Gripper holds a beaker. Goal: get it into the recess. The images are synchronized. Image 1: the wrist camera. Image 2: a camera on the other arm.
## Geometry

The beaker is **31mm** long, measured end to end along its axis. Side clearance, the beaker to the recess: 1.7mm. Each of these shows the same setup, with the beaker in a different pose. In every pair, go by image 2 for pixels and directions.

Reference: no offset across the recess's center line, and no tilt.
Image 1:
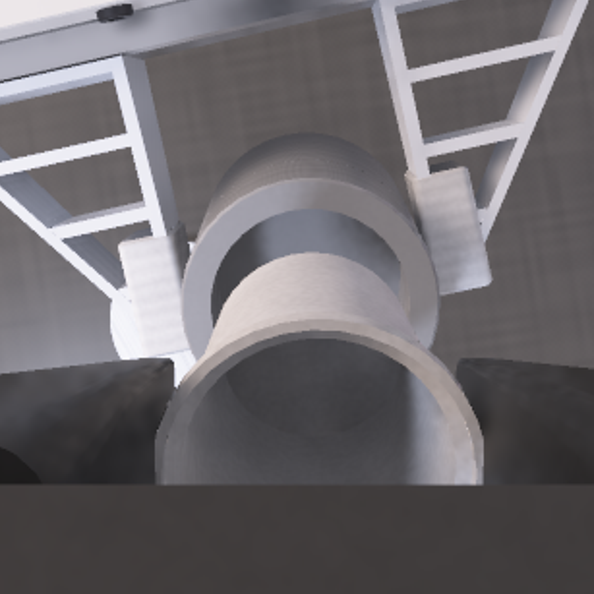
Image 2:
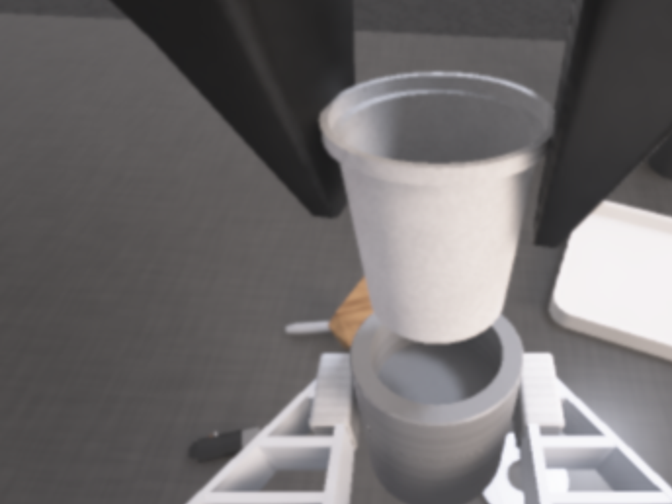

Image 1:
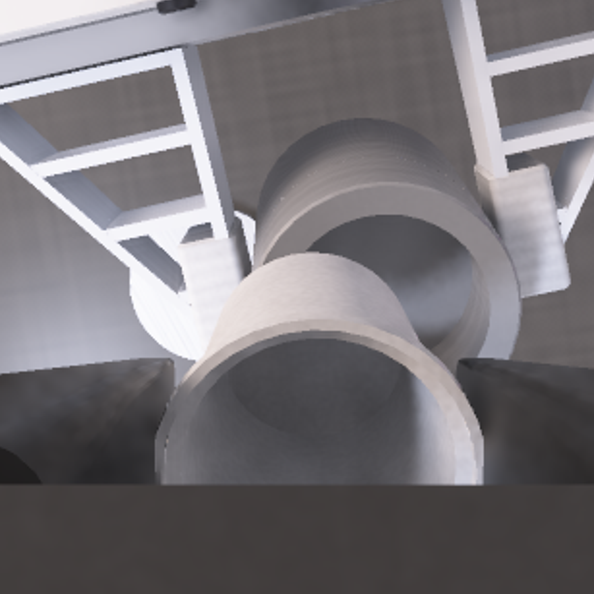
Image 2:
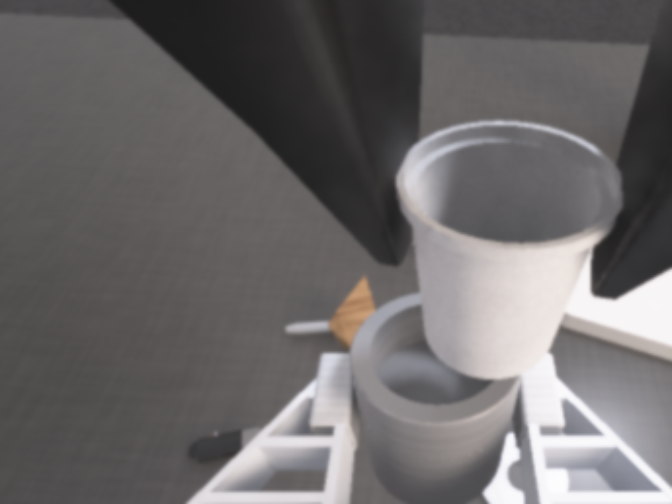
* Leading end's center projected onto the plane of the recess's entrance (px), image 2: (484, 354)
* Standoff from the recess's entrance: 8.5 mm

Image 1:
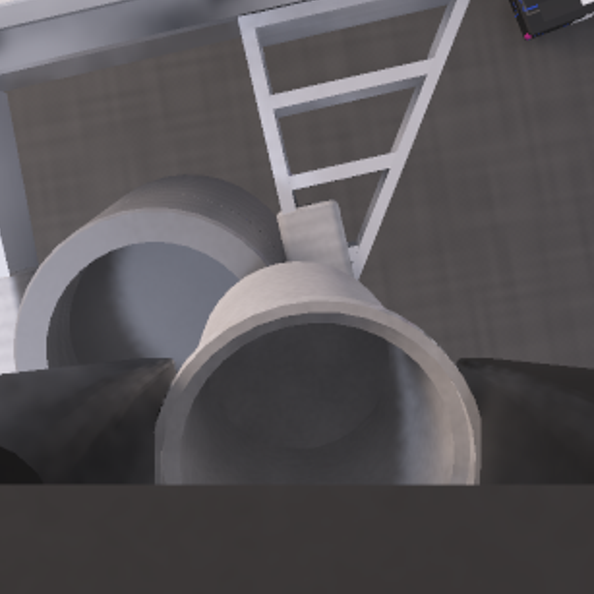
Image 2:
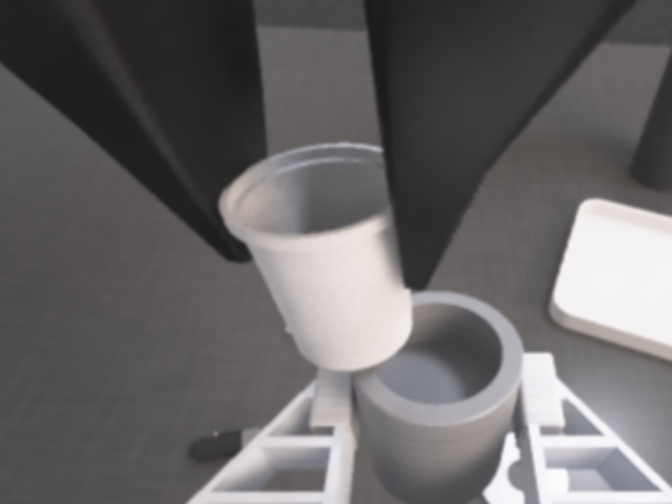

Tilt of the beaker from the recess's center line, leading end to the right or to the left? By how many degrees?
Right, 3°
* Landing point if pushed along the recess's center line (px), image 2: (355, 333)
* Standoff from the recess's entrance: 2.4 mm

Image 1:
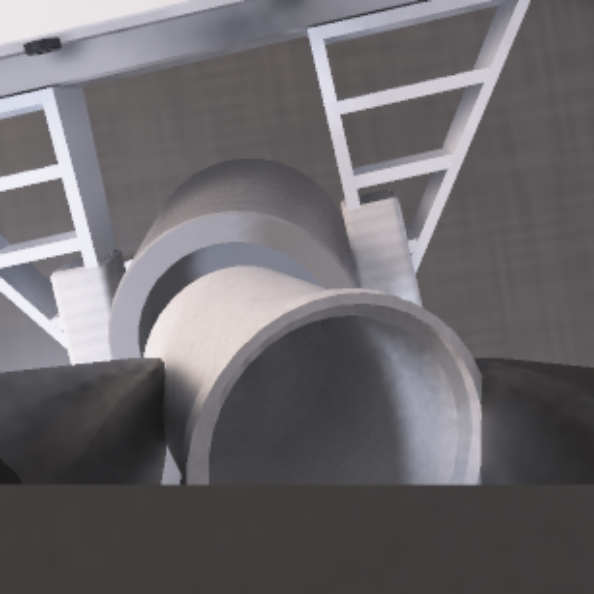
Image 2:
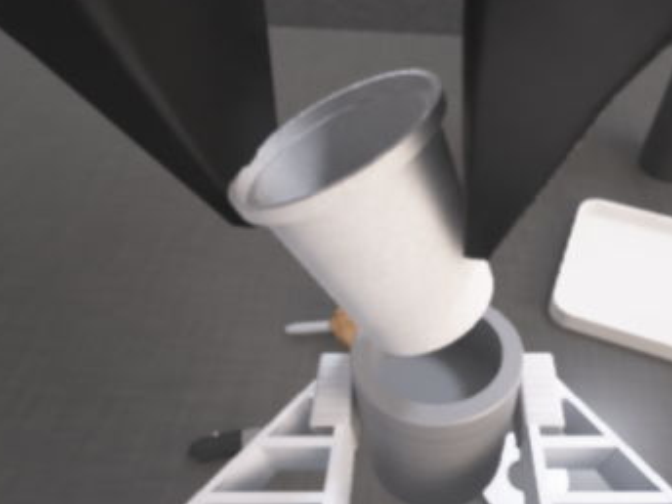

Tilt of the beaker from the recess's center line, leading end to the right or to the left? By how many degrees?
Right, 22°
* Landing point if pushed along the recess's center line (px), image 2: (427, 358)
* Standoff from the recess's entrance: 15.9 mm

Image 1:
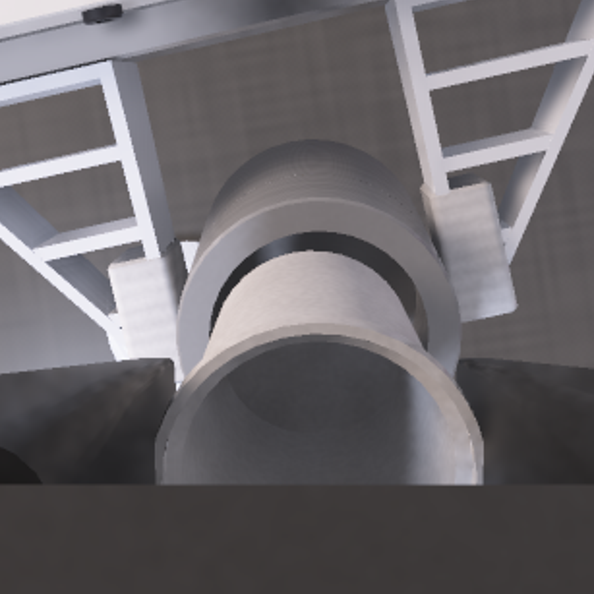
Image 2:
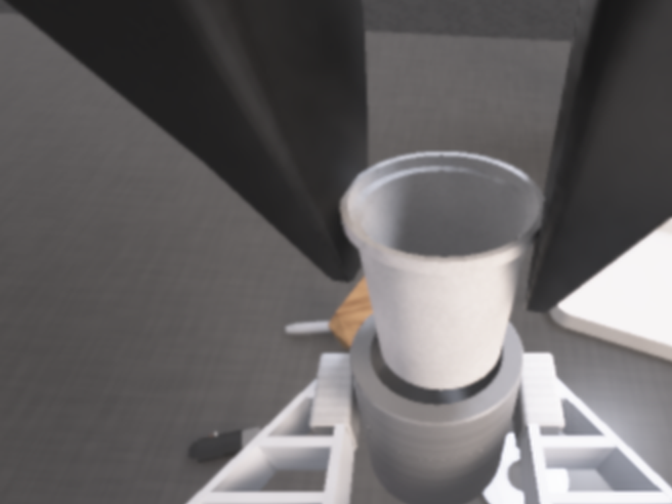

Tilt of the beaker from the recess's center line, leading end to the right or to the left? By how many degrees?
0°
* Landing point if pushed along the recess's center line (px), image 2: (440, 349)
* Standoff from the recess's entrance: 3.0 mm
